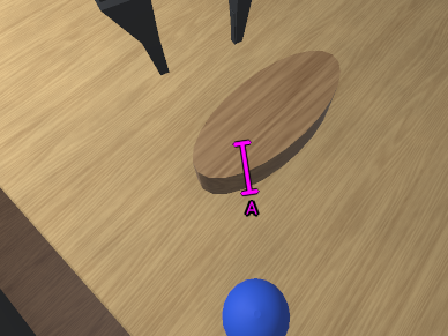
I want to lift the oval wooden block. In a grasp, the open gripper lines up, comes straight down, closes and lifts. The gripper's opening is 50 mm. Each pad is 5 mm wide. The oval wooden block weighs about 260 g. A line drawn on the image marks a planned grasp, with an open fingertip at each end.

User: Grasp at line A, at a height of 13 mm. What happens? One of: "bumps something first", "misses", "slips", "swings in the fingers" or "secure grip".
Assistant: bumps something first
